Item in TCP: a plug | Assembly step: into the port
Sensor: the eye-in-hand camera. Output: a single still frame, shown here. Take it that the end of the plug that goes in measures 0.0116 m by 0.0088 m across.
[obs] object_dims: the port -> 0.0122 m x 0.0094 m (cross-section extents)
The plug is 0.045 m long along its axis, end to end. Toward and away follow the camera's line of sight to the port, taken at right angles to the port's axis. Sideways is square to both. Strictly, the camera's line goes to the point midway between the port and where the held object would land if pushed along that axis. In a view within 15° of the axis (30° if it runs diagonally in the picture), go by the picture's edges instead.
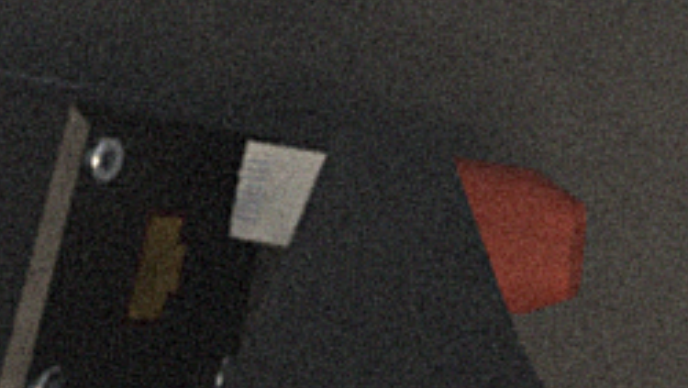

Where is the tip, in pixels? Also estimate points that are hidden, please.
(247, 188)
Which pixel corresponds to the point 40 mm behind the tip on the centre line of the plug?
(535, 241)
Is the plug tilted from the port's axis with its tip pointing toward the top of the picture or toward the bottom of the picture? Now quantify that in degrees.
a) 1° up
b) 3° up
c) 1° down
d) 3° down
d
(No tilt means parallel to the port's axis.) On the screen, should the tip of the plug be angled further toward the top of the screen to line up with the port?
Yes
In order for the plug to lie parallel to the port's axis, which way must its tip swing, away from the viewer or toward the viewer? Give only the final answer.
Away
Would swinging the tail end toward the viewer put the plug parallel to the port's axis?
Yes
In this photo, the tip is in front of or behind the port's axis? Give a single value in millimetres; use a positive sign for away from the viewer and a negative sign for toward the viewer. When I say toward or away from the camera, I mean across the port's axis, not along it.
3.0
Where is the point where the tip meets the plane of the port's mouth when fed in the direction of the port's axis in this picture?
(193, 175)
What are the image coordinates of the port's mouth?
(155, 266)
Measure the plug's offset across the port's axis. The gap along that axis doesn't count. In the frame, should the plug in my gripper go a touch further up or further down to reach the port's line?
down
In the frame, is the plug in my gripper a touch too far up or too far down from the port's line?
up
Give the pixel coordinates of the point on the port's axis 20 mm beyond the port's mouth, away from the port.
(281, 302)
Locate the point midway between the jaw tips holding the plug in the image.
(390, 202)
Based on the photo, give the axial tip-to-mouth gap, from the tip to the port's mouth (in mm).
9.1 mm
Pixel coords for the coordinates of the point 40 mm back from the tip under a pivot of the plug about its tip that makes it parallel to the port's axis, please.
(522, 253)
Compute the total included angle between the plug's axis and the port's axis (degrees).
8°
